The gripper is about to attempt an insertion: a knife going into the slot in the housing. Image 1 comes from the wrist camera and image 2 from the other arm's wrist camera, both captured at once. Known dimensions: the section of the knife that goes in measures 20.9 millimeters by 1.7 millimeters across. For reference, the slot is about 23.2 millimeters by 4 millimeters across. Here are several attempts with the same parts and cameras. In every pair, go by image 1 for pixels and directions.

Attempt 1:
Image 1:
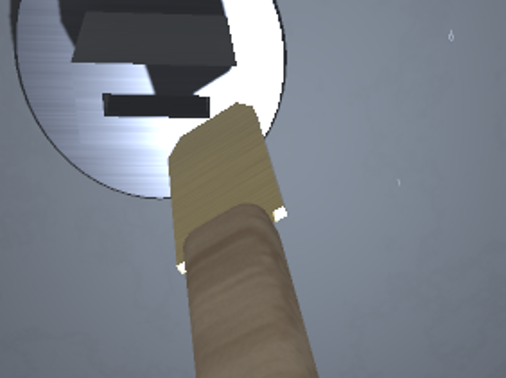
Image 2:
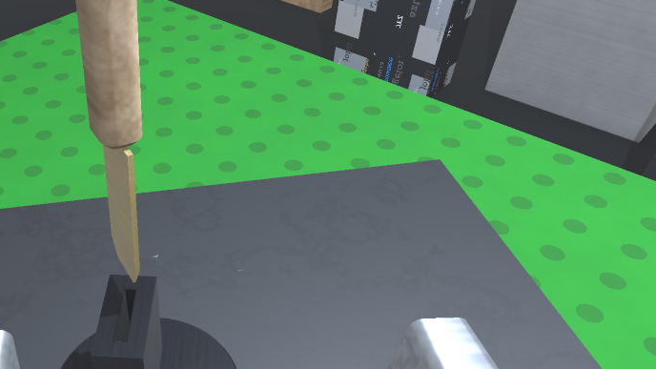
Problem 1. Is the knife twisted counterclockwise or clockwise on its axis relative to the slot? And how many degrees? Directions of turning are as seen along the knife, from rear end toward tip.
counterclockwise, 31°
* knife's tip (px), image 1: (208, 121)
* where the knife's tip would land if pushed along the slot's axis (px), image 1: (207, 105)

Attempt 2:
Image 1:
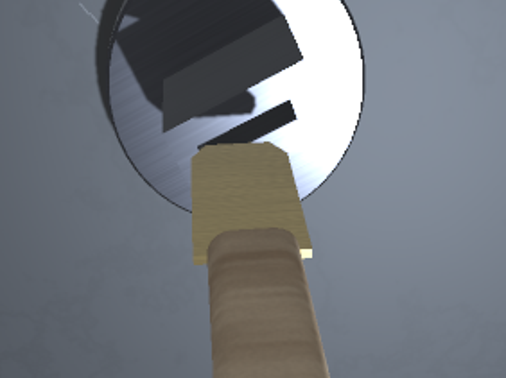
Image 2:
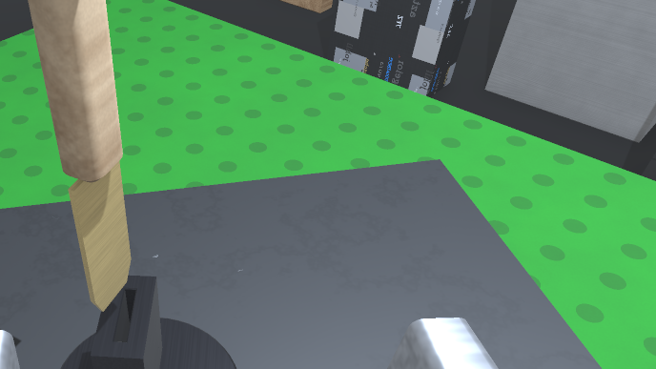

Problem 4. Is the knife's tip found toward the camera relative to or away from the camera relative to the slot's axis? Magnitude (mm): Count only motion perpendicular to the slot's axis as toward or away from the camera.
toward, 2 mm

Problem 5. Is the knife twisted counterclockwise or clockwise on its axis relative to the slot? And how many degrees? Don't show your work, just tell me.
clockwise, 23°
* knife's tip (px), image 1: (237, 145)
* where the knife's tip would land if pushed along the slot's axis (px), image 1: (234, 127)

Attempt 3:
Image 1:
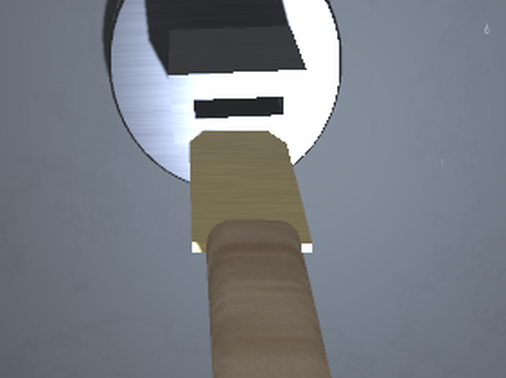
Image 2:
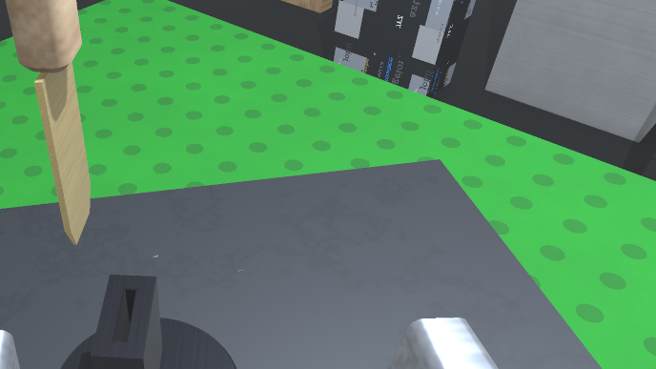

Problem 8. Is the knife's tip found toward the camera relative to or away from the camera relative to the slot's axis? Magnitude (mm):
toward, 9 mm

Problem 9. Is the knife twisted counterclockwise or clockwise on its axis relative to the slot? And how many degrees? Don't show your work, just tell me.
clockwise, 3°
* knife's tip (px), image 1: (236, 132)
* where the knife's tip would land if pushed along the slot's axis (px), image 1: (228, 73)
